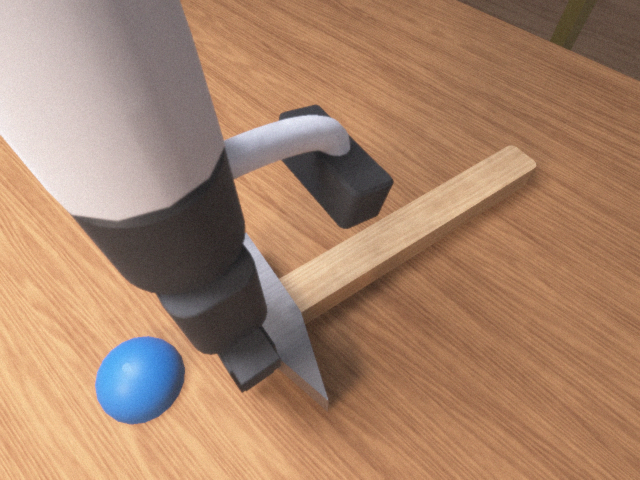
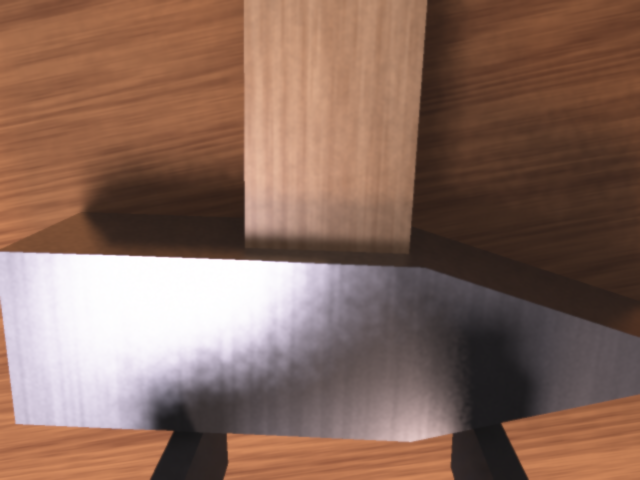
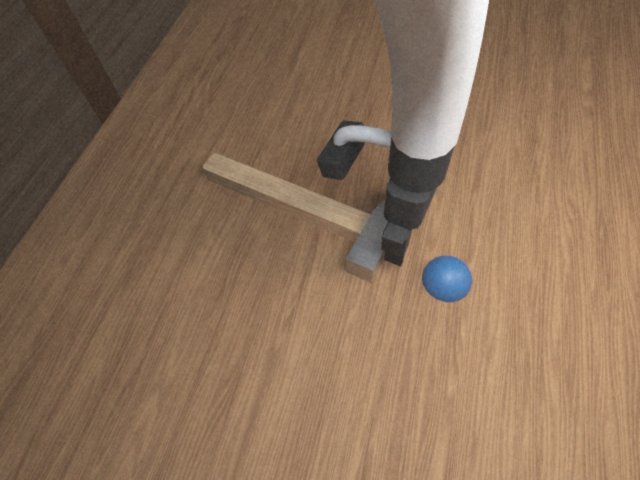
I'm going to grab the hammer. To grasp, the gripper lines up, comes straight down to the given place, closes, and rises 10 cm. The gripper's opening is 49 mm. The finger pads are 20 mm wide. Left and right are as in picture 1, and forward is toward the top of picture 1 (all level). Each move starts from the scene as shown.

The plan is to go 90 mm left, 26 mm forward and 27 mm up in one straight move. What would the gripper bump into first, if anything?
Nothing

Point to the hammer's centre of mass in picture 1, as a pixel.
(283, 299)

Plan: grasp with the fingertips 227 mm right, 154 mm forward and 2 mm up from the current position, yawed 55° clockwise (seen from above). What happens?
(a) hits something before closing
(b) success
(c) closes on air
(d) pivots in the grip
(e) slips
a
